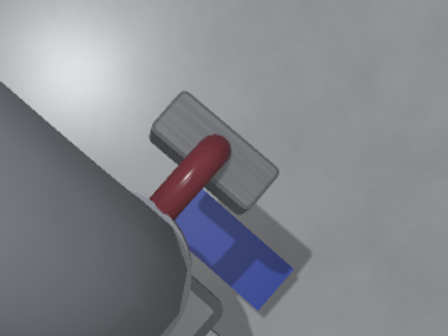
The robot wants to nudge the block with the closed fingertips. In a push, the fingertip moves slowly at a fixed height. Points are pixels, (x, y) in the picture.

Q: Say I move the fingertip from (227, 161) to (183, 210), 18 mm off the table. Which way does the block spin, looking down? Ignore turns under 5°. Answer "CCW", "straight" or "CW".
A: CCW
